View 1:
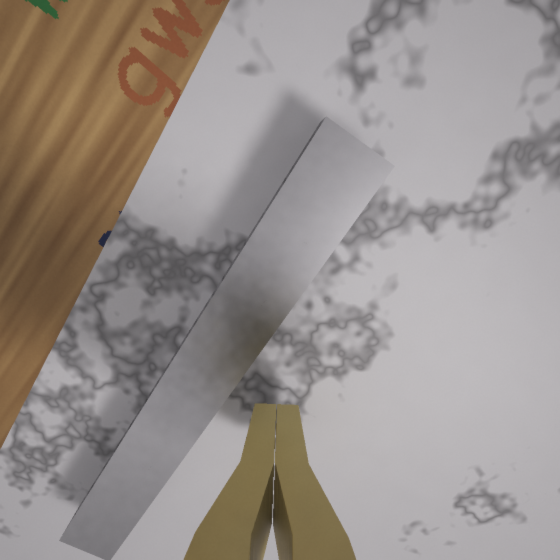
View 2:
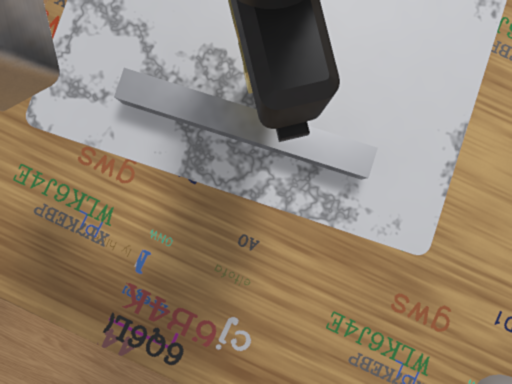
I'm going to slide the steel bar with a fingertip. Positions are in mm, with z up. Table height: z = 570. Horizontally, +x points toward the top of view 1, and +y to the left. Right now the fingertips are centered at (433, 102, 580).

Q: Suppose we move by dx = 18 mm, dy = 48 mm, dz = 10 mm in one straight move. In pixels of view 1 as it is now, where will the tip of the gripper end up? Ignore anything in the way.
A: (114, 408)

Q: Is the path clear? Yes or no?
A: No
